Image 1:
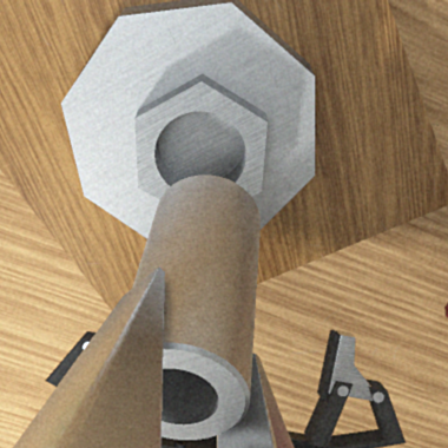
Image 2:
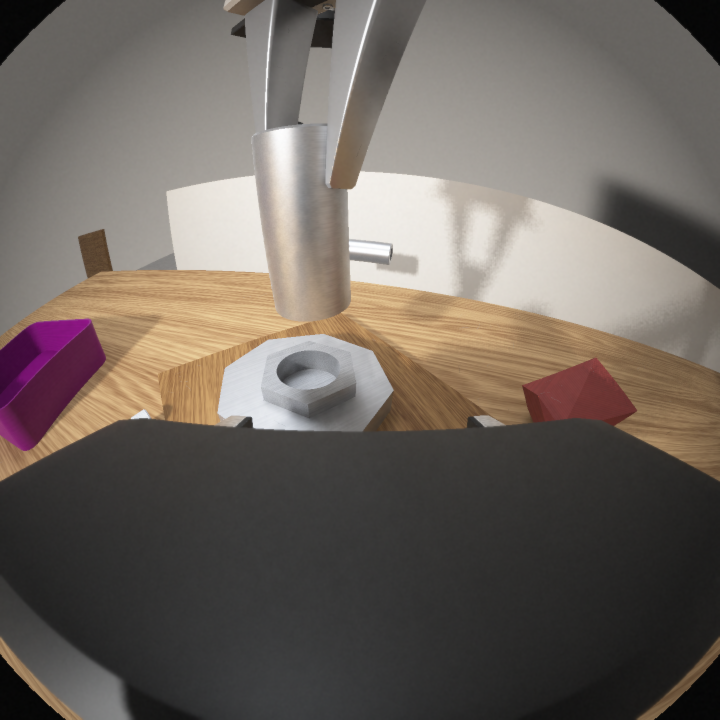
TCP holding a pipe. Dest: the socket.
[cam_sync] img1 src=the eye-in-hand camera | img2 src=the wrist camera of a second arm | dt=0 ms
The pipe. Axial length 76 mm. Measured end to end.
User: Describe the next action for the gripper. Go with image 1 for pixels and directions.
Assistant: Tilt the pipe's tail end 4° right and 5° toward the camera, pivoting on its tip. Move the pipe 4.6 mm left and 4.7 mm toward the camera. Then guide it straight in.
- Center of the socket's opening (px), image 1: (200, 156)
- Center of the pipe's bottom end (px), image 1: (207, 221)
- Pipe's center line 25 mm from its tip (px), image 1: (199, 266)
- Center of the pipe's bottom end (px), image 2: (313, 301)
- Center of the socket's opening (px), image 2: (308, 368)
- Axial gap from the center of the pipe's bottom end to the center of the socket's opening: 42.5 mm
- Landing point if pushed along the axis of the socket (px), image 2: (316, 373)
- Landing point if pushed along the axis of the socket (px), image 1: (210, 168)
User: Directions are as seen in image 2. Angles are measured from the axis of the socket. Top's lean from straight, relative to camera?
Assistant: 4° toward the camera.
